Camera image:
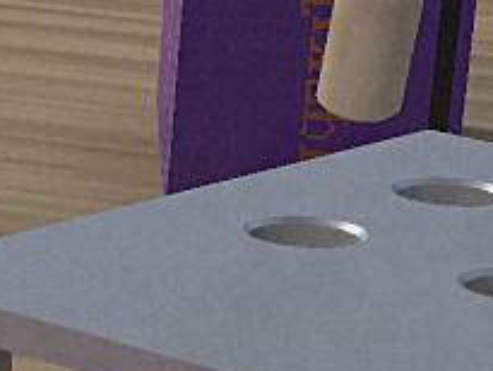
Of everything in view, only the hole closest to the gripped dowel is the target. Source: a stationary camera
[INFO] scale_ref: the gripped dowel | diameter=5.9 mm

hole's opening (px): (305, 231)
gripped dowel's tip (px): (358, 103)
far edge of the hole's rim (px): (307, 218)
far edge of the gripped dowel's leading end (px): (360, 84)
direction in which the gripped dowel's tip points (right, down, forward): [-0.04, 0.78, 0.62]
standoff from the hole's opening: 9.9 mm
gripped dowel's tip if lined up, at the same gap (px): (319, 95)
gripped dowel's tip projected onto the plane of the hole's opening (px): (344, 241)
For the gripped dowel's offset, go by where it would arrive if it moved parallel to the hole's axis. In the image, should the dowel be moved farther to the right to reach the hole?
No
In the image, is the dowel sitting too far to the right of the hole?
Yes
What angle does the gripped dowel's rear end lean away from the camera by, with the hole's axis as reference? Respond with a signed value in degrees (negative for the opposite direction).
-15
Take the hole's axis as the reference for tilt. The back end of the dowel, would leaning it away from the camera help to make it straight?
Yes
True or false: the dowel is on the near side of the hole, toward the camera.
True
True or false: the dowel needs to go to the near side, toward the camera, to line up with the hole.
False
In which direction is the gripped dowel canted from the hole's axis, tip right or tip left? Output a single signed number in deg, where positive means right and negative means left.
-5
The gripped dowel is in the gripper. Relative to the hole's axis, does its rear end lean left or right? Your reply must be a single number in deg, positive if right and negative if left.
5
